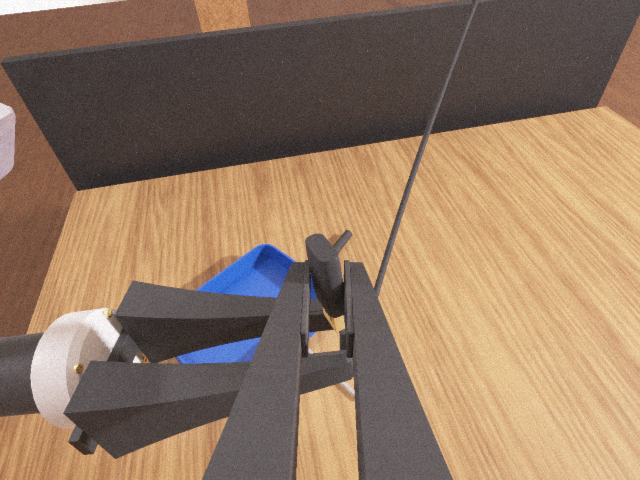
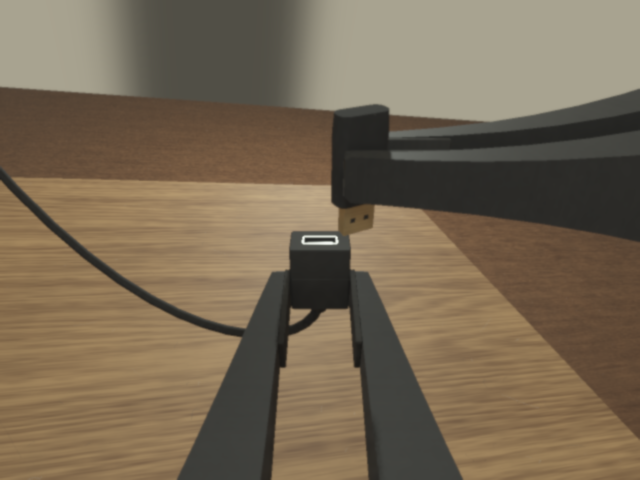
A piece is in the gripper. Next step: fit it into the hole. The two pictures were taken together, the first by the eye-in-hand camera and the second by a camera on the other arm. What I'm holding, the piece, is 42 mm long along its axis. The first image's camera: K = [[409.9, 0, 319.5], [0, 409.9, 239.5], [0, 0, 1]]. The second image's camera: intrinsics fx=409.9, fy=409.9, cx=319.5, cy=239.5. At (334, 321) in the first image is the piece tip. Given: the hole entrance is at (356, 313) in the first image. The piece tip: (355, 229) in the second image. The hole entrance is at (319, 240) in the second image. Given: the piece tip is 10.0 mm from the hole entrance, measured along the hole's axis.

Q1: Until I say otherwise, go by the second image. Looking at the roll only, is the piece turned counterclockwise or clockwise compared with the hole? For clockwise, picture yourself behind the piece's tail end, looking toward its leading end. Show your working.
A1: Across its leading end, its midline runs from (340, 233) to (369, 225)
Matched to the hole, that would run from (338, 229) to (372, 229)
So it's rolled about 26° counterclockwise
Final answer: counterclockwise
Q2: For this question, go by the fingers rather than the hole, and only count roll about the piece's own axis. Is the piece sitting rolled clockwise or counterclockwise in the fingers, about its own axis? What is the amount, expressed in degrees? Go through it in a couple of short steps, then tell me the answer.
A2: Across its leading end, its midline runs from (340, 233) to (369, 225)
Square in the fingers, that would run from (338, 229) to (372, 229)
So it's rolled about 26° counterclockwise
Final answer: 26° counterclockwise
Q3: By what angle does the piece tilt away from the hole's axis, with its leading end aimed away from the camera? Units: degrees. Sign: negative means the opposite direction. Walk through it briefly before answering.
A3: If it were straight, the piece would be seen about 63° from end-on
It's seen about 57° from end-on
Its tail end leans 63 - 57 = 6° closer to the camera, so its leading end points farther from the camera
Final answer: +6
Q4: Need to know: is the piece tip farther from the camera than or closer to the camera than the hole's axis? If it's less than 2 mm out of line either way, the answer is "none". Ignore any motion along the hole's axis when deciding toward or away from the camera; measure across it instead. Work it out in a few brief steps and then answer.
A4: The second image: leading end at (355, 229), hole at (319, 240)
The first image: leading end at (334, 321), hole at (356, 313)
Let g be the gap along the axis, d the offset away from the second image's camera, and s the offset to the right in the second image
s ≈ 13.1 mm
In the second image it looks 3.8 mm out along the axis: 0.87 g + 0.48 d - 0.02 s = 3.8
In the first image it looks -9.2 mm across the axis (right is positive): 1.0 d + 0.03 s = -9.2
Solving: g = 10.0 mm, d = -9.6 mm
Final answer: closer
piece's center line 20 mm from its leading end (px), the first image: (328, 289)
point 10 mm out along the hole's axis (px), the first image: (356, 299)
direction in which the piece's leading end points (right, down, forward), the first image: [0.14, 0.77, 0.62]
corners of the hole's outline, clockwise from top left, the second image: (303, 236), (336, 236), (336, 243), (303, 243)
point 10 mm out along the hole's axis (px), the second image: (319, 216)
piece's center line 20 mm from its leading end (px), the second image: (358, 178)
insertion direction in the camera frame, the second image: [0.00, 0.88, 0.48]
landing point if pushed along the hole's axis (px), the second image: (354, 253)
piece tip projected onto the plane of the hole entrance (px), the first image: (334, 335)
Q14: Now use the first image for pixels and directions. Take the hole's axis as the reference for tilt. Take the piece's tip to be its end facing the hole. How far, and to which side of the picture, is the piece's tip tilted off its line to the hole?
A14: 6° to the right
